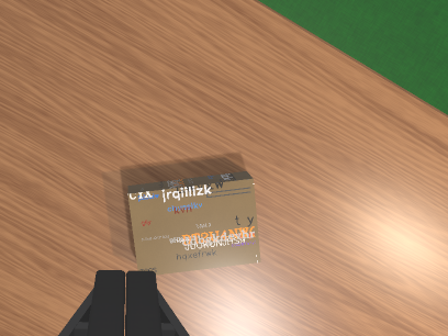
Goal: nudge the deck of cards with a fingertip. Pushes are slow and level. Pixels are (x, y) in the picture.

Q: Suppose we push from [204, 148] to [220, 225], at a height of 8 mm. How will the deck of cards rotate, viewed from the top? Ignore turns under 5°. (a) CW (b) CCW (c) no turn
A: a
